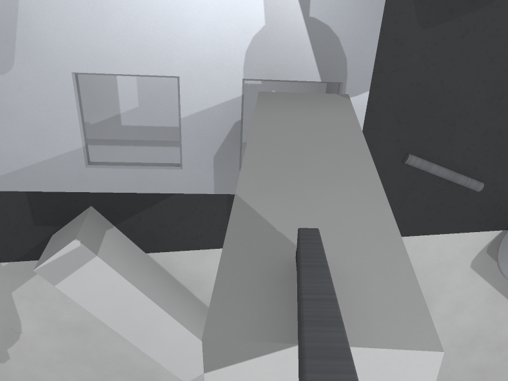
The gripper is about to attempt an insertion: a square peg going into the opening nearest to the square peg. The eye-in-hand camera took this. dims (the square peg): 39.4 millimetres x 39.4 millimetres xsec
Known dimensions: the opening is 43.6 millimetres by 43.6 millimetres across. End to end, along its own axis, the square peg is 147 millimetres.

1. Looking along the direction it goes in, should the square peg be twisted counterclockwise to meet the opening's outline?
No.

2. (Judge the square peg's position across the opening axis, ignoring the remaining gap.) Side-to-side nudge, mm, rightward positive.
-4.2 mm

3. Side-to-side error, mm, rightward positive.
4.2 mm

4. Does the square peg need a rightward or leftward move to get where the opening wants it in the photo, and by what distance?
Leftward, 4.2 mm

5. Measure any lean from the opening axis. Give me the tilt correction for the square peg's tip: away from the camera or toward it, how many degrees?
Toward the camera, 4°

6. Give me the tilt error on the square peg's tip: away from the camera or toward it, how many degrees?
Away from the camera, 4°

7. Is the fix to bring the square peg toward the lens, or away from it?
Toward the lens, 2.0 mm.

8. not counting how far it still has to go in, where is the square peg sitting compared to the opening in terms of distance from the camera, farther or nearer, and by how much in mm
farther, 2.0 mm

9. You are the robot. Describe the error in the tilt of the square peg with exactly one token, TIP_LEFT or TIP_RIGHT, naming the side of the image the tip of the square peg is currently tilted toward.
TIP_RIGHT

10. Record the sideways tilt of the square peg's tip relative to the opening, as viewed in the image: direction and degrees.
Right, 6°

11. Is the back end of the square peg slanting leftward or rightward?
It slants leftward.
